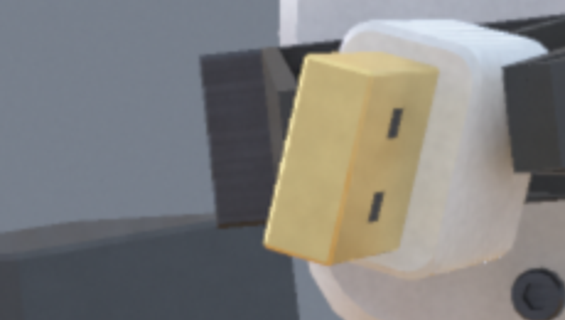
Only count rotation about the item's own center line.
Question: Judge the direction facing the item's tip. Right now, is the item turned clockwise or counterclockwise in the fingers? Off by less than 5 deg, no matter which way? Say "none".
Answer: Clockwise
